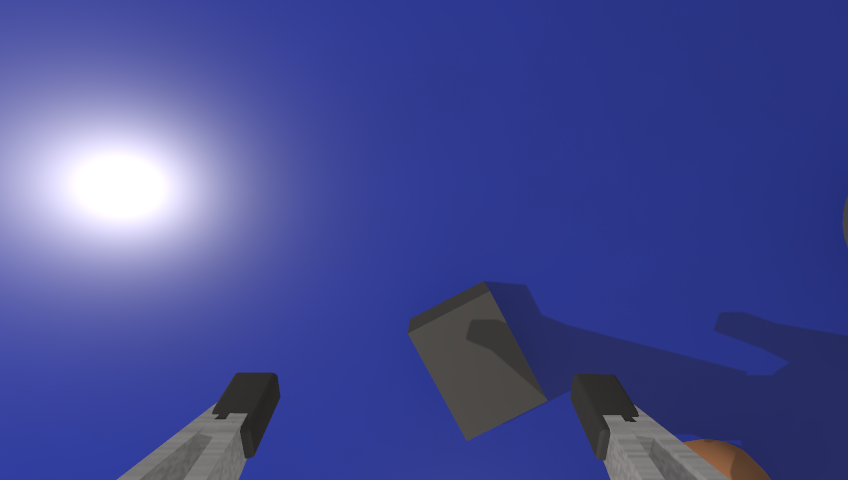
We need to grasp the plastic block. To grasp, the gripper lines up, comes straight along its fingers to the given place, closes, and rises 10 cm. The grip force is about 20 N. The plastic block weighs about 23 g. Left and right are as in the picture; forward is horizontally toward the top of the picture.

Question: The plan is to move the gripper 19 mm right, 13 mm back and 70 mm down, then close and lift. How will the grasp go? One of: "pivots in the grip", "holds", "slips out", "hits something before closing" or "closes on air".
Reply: holds

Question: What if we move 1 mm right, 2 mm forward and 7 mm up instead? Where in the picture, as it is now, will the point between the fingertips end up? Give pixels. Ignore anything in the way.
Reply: [432, 390]

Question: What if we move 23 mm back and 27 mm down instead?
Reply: [425, 422]

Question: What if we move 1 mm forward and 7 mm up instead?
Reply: [425, 397]

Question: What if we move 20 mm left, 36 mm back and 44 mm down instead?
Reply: [361, 437]
